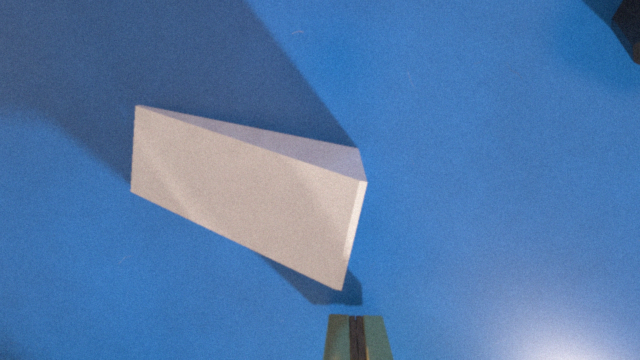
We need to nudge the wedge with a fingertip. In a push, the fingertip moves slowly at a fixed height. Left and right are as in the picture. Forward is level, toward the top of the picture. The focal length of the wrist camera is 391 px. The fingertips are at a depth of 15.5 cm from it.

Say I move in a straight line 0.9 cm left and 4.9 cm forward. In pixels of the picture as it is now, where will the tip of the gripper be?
(333, 206)

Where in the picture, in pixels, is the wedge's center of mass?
(267, 187)

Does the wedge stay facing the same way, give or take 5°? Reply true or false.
false
